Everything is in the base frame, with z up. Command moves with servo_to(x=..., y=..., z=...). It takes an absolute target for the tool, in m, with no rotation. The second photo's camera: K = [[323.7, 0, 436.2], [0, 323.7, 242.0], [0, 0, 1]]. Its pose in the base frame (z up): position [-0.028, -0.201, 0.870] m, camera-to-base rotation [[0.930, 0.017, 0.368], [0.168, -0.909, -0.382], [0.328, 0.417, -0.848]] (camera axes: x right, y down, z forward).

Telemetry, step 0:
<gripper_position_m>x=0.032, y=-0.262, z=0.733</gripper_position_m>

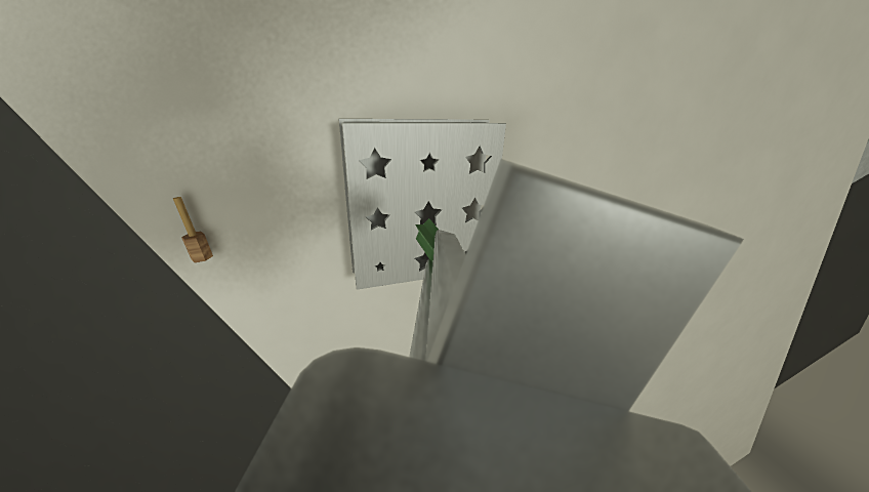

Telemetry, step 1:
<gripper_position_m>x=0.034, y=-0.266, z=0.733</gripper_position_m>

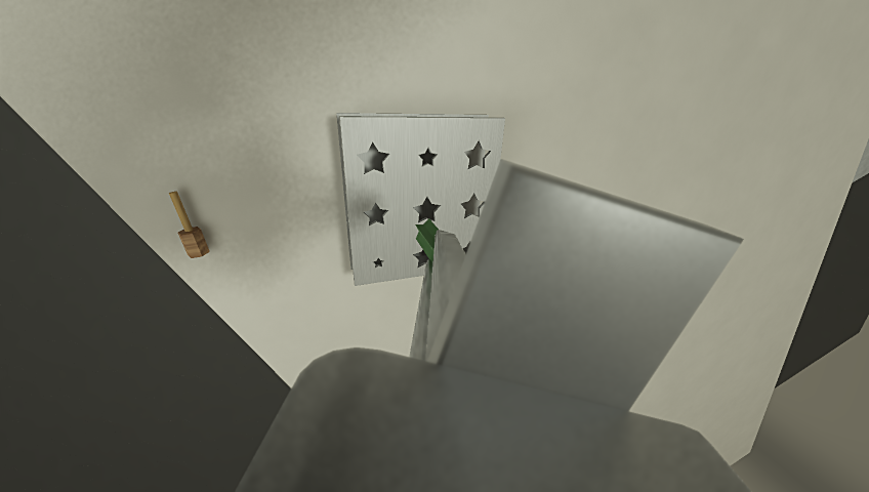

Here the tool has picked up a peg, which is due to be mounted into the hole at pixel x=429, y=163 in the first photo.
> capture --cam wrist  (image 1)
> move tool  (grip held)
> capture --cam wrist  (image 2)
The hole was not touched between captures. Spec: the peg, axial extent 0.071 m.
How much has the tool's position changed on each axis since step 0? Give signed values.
x=0.002, y=-0.004, z=0.000
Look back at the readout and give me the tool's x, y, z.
x=0.034, y=-0.266, z=0.733
